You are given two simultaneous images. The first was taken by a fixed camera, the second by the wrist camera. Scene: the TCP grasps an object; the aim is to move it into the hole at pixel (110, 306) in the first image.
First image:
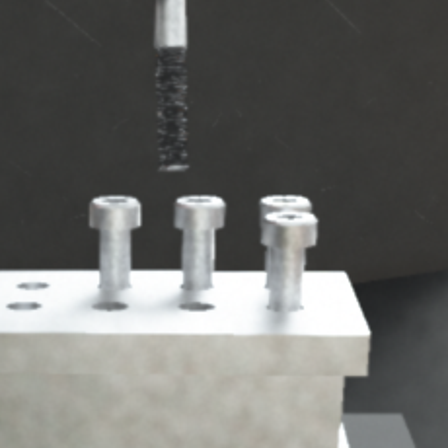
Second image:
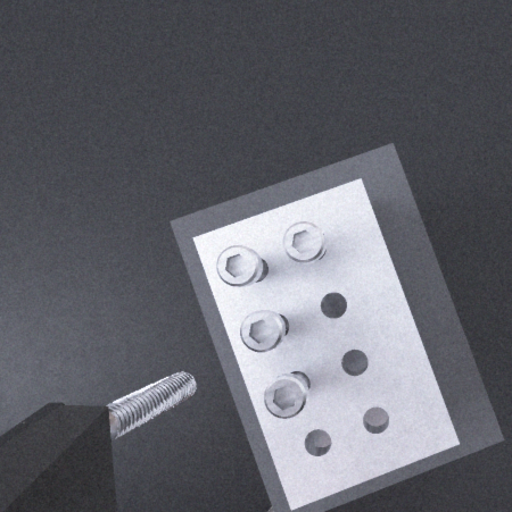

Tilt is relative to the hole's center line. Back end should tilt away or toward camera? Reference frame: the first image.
toward

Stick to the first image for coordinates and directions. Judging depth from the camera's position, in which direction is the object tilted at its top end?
Away from the camera's position

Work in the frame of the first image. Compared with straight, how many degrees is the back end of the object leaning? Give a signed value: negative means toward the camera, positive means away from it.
+13.8°

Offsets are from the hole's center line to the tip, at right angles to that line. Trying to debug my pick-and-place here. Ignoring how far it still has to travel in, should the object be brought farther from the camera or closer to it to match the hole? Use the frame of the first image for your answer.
Closer

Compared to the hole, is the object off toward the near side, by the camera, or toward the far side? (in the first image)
Toward the far side, 33.1 mm.

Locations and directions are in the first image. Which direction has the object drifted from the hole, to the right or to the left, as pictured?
It has drifted to the right.

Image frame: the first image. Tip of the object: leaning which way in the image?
Right

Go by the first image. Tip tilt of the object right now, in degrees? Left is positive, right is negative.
-2.0°

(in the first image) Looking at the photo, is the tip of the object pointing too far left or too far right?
It's pointing too far right.
